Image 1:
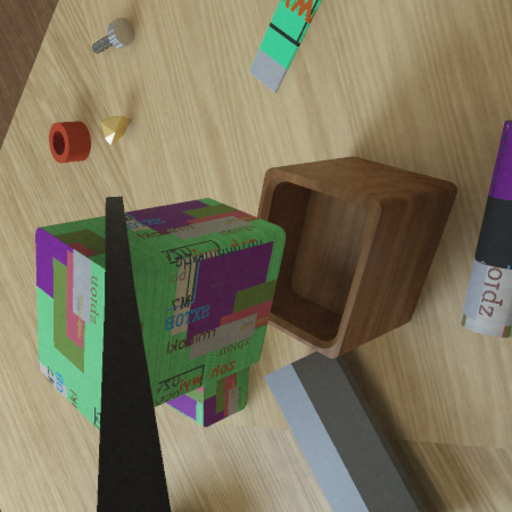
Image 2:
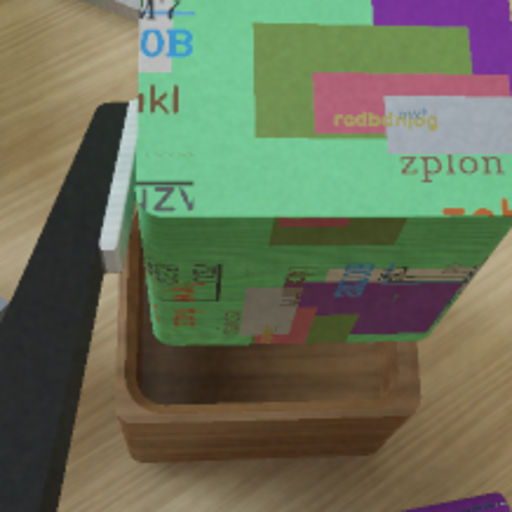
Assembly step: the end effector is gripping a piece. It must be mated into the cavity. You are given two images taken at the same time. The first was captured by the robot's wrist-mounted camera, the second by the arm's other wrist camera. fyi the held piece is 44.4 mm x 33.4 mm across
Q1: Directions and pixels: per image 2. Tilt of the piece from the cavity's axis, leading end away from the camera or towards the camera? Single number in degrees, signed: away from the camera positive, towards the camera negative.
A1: 0
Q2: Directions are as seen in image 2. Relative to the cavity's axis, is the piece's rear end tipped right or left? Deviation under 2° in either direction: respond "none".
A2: none
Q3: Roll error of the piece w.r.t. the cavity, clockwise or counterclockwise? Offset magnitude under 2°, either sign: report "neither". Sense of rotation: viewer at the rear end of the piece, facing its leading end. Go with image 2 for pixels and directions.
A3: neither
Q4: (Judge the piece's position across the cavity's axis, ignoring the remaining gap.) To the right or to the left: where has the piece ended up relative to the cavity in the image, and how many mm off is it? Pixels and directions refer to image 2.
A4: To the right, 1.8 mm
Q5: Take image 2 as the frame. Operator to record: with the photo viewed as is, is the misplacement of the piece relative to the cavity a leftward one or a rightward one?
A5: Rightward
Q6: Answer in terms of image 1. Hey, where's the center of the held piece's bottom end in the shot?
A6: (230,280)
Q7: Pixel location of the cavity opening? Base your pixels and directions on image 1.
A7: (301,263)
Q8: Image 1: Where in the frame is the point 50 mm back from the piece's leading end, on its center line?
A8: (95,321)
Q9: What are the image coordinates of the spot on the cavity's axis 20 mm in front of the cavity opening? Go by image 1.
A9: (262,274)
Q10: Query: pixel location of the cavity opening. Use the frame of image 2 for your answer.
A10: (268,300)
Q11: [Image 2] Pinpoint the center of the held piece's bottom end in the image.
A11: (293,242)
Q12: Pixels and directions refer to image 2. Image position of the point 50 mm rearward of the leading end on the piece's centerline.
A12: (326,110)
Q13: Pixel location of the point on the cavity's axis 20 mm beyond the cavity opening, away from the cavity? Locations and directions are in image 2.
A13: (276,268)
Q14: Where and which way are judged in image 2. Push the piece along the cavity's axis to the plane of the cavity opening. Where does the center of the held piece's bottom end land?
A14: (277,303)
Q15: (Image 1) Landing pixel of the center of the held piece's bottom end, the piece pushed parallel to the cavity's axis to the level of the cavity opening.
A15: (303,259)
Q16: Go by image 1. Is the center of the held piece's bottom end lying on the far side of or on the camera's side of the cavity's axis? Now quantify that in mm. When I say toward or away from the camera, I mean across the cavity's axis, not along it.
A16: Camera's side, 1.5 mm
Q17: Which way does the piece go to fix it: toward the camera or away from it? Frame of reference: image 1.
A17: Away from the camera, 1.5 mm.
